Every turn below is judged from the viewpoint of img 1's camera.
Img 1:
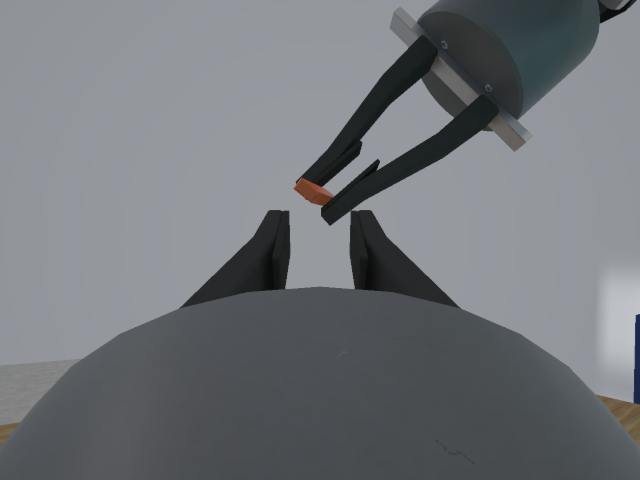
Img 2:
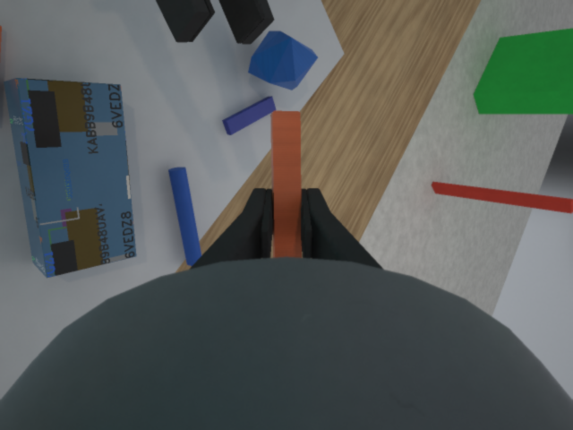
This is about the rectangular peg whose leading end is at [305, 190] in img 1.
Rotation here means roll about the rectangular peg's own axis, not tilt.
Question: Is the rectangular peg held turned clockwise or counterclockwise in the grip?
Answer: Counterclockwise
